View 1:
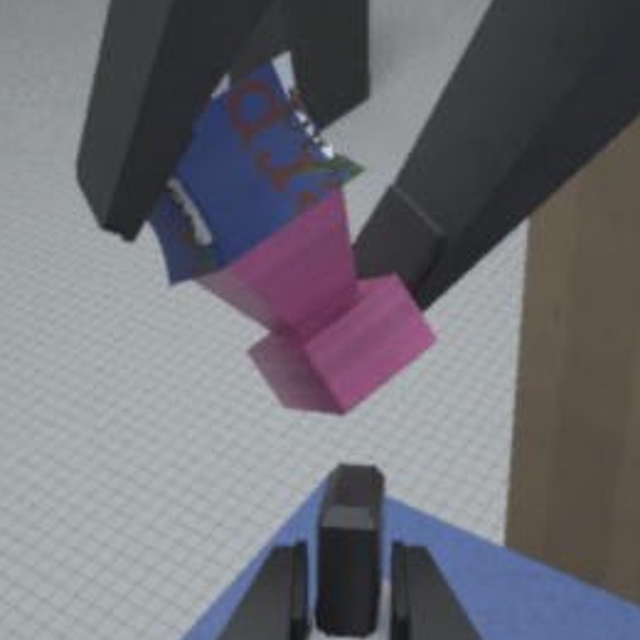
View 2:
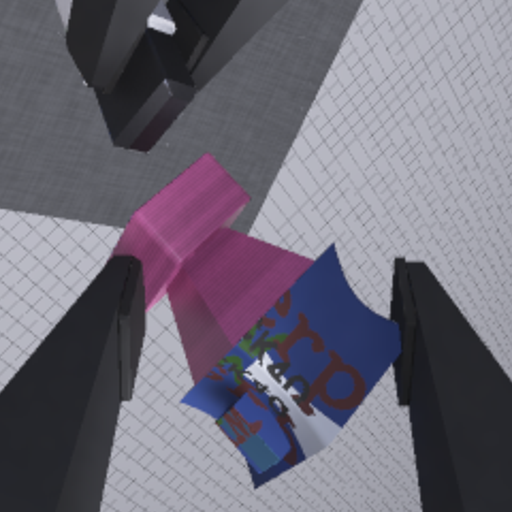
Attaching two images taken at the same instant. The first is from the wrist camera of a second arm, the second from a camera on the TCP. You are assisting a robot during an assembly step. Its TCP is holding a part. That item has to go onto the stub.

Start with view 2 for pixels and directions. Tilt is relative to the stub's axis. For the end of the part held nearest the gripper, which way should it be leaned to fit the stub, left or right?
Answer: left

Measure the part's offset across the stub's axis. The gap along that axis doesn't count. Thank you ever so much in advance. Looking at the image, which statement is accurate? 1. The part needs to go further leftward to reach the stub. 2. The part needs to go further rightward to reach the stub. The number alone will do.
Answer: 2

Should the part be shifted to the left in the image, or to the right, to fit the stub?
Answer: It should be shifted to the right.

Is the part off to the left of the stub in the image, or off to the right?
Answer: It's off to the left.

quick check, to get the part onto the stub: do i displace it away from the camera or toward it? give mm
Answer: toward the camera, 6 mm

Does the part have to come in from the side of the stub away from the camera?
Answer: Yes

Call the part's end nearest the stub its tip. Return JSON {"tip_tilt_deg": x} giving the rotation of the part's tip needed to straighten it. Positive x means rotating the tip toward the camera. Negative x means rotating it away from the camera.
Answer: {"tip_tilt_deg": -28}

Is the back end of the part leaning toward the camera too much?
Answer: No
